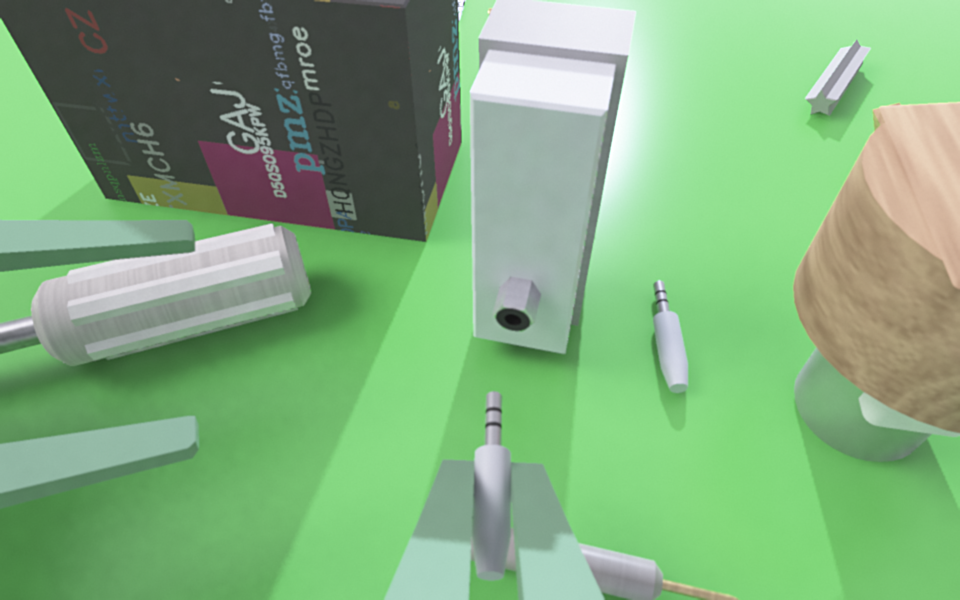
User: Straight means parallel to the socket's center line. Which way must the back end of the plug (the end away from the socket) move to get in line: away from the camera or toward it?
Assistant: Away from the camera

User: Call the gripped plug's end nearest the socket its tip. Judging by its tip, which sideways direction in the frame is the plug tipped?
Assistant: Left
